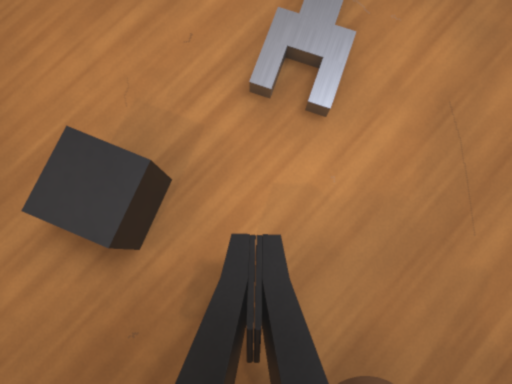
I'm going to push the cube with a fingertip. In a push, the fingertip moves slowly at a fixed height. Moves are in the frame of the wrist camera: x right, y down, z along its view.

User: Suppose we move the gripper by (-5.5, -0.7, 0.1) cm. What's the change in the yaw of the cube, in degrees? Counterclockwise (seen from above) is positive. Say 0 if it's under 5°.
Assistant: -40
